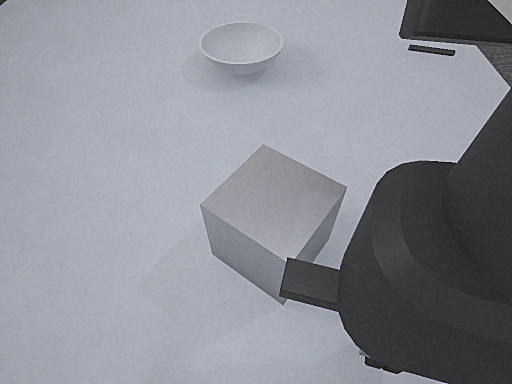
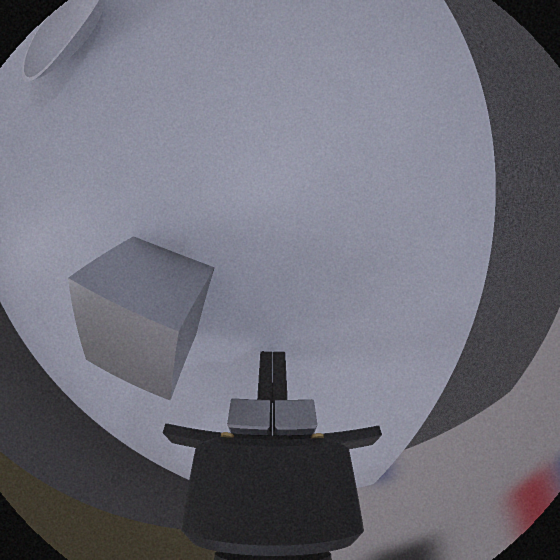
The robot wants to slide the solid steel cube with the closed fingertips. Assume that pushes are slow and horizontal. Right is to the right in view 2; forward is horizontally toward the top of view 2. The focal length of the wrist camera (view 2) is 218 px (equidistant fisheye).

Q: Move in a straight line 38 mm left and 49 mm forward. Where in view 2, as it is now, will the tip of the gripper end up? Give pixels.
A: [192, 286]

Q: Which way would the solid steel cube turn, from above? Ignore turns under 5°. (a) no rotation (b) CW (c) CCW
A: c
